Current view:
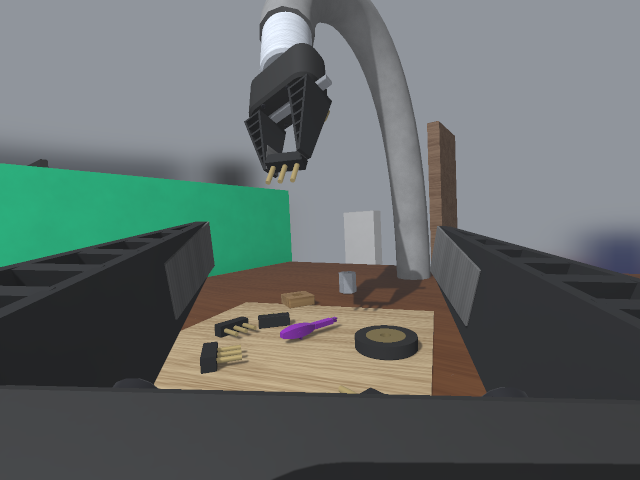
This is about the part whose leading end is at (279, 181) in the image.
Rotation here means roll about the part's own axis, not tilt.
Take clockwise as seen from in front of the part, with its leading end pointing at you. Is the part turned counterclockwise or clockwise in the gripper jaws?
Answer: clockwise

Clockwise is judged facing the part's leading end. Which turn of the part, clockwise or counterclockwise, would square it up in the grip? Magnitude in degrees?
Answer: counterclockwise, 23°

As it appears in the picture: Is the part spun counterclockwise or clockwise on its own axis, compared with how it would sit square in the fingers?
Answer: clockwise

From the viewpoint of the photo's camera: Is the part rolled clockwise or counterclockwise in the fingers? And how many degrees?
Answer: clockwise, 23°
